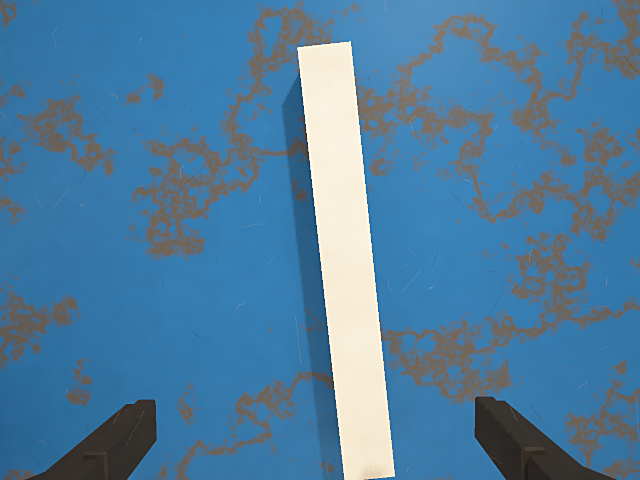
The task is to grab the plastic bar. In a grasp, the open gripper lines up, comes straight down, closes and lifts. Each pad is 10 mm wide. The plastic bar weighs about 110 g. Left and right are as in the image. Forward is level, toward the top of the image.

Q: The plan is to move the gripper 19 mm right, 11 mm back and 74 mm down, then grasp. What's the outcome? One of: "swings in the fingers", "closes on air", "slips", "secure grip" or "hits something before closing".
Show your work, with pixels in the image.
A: Open fingertips: (262, 358) and (444, 356)
Their height above the table: 13 mm
Way in: clear.
The fingers overlap it by 11 mm from their tips.
Width at the pads: 25 mm
Once gripped, the pads press on it about 5° from head-on.
Weight: about 110 g
Center of mass: (345, 265), 48 mm horizontally from the middle of where it's gripped
The pads can hold that.
Answer: secure grip
